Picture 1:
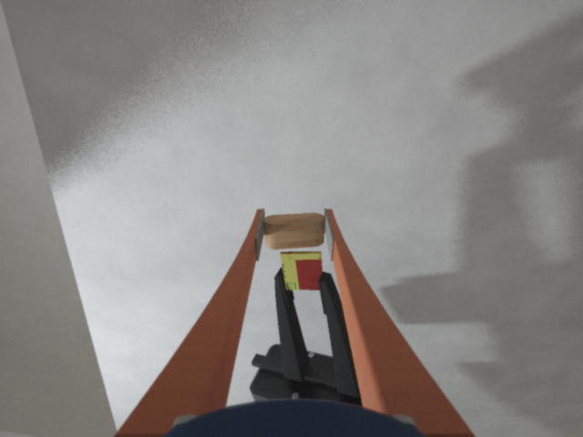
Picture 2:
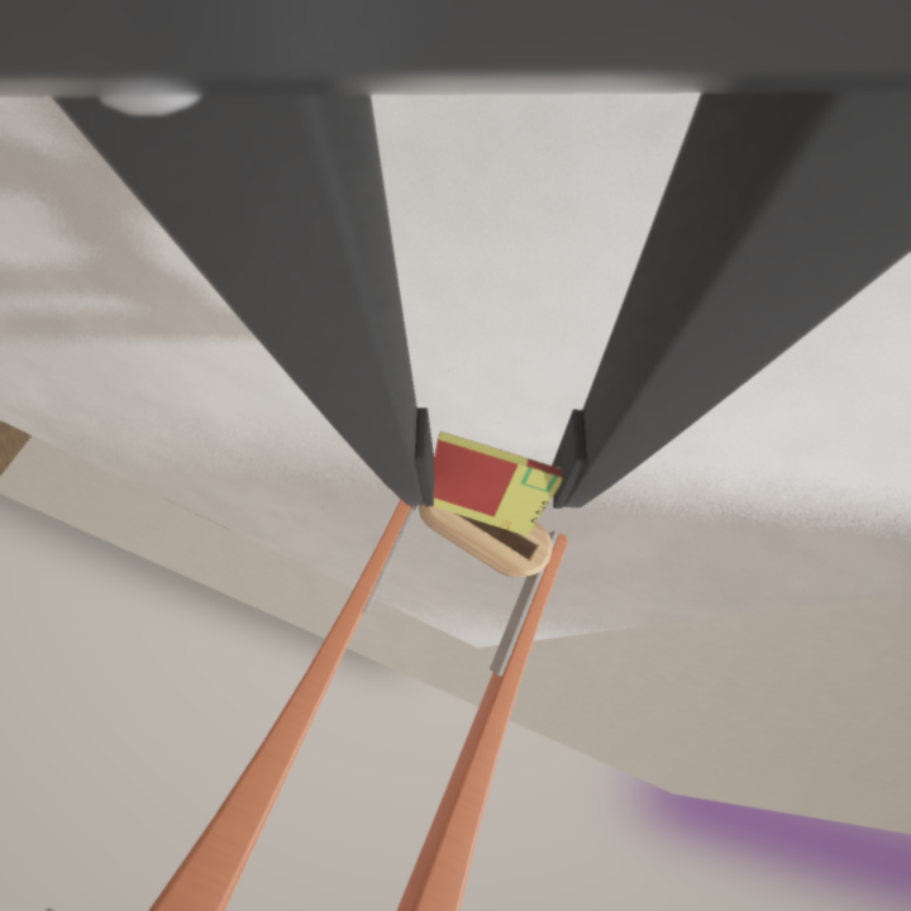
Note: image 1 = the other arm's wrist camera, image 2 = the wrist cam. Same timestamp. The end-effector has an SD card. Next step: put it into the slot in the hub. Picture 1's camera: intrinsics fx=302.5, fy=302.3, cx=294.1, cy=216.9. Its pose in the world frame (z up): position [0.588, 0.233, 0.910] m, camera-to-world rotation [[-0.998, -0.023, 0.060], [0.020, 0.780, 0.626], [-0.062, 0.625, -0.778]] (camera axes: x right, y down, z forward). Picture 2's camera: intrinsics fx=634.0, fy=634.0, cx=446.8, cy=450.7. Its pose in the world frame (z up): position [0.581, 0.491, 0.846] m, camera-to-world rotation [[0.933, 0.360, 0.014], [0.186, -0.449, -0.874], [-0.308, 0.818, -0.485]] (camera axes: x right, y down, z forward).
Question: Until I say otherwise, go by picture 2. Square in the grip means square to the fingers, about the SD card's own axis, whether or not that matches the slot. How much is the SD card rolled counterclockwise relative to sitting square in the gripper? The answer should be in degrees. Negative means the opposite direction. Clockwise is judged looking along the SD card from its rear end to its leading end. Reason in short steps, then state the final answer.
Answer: Across its leading end, its midline runs from (427, 500) to (528, 532)
Square in the fingers, that would run from (424, 513) to (529, 519)
So it's rolled about 15° clockwise
=> -15
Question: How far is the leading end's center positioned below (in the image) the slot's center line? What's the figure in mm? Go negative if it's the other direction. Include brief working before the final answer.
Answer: Leading end at (477, 516), slot at (486, 522)
Gap along the axis ≈ 5.3 mm
Pushed straight in, it lands at (474, 518)
Its miss has a component of 4.2 px toward the top of the picture
Scale that way ≈ 4.25 px/mm
Offset = 4.2 / 4.25 = 1.0 mm
=> -1.0
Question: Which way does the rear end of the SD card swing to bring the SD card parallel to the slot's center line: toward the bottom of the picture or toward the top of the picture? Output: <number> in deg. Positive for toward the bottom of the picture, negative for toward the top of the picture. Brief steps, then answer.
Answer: Leading end at (477, 516)
30 mm back along its center line: (499, 459)
If it were straight, that would be at (501, 497)
The difference has a component of 39.3 px toward the top of the picture
At about 5.38 px/mm, that's 39.3 / 5.38 = 7.3 mm
Its rear end leans asin(7.3 / 30) = 14° that way, so its leading end points toward the bottom of the picture
=> 14
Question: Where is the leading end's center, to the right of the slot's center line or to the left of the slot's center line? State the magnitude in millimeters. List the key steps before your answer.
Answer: Leading end at (477, 516), slot at (486, 522)
Gap along the axis ≈ 5.3 mm
Pushed straight in, it lands at (474, 518)
Its miss has a component of 12.4 px left
Scale that way ≈ 4.2 px/mm
Offset = 12.4 / 4.2 = 3.0 mm
=> Left, 3.0 mm
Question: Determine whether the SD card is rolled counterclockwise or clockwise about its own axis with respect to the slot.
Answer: Counterclockwise
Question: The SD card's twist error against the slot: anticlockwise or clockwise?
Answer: The twist error is anticlockwise.
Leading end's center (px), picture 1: (300, 252)
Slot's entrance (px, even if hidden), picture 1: (295, 244)
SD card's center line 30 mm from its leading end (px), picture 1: (304, 286)
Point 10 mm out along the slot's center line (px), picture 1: (295, 259)
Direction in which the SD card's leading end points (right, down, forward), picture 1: [-0.10, -0.80, -0.59]
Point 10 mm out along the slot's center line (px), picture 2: (493, 518)
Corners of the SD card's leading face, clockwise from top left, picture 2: (428, 496), (529, 527), (527, 536), (425, 504)
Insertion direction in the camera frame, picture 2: [-0.10, 0.21, 0.97]
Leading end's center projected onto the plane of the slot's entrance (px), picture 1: (300, 244)
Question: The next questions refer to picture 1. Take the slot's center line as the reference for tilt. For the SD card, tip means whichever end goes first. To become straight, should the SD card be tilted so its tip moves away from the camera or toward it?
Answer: It should be tilted so its tip moves away from the camera.
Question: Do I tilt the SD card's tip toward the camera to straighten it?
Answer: No.
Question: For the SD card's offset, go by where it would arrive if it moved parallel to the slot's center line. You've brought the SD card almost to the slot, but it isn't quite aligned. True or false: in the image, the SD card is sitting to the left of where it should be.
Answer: False
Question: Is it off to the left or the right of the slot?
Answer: right
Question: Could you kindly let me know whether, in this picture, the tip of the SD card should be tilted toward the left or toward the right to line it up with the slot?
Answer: The tip should be tilted toward the right.
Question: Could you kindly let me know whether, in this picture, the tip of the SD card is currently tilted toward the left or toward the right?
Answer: The tip is tilted toward the left.
